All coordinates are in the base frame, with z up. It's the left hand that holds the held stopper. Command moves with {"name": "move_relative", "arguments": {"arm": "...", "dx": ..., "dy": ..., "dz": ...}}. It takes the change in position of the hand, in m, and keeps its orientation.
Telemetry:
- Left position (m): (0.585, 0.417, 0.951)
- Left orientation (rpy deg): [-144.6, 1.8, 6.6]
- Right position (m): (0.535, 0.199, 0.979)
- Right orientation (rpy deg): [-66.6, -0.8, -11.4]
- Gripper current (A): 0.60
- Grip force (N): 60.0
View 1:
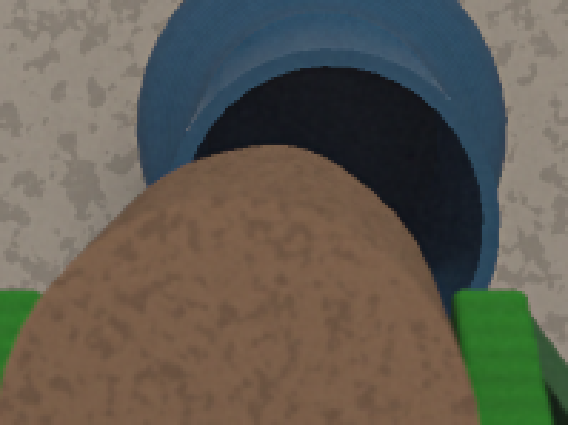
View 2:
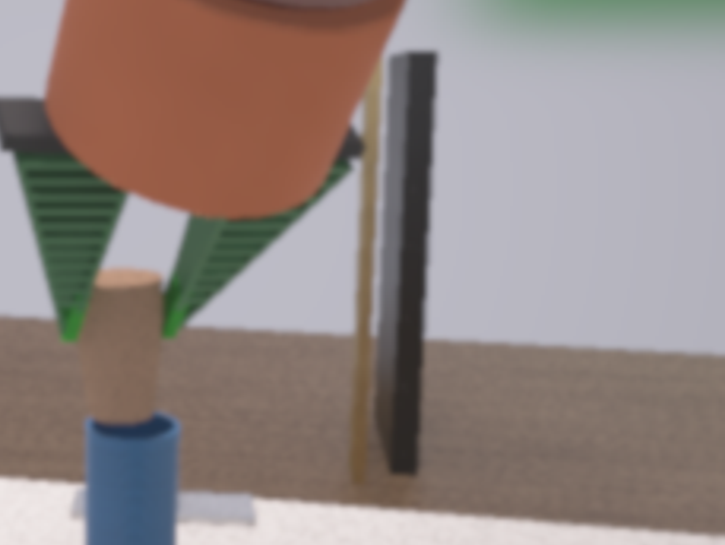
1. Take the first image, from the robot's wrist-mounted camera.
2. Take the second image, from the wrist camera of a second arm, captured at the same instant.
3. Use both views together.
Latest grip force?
60.0 N
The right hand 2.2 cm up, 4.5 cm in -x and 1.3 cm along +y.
{"name": "move_relative", "arguments": {"arm": "right", "dx": -0.045, "dy": 0.013, "dz": 0.022}}
